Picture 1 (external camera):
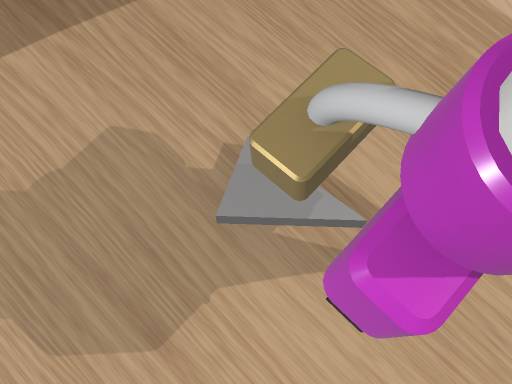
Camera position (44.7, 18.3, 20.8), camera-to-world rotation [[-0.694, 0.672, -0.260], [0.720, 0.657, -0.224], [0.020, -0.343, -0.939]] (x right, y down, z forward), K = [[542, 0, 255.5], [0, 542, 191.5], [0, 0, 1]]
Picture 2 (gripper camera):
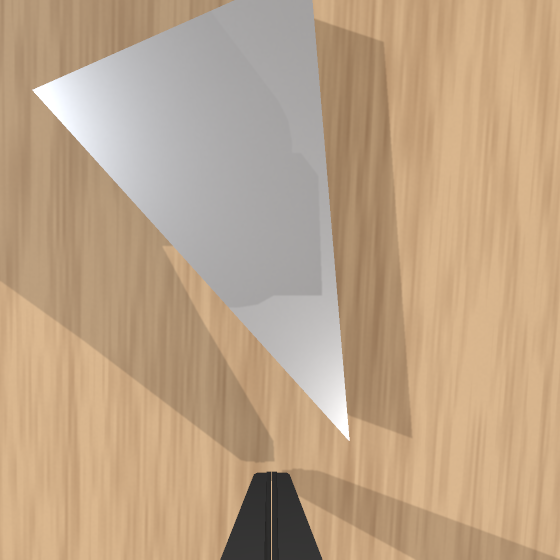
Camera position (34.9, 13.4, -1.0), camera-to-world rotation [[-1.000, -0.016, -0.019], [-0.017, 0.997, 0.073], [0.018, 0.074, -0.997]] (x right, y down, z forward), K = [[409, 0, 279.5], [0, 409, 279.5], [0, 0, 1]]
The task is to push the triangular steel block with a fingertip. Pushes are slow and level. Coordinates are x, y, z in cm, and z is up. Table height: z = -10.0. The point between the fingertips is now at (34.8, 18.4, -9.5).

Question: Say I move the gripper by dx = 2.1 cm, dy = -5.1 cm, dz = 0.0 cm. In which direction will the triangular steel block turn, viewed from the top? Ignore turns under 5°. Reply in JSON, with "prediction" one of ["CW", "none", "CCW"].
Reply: {"prediction": "none"}
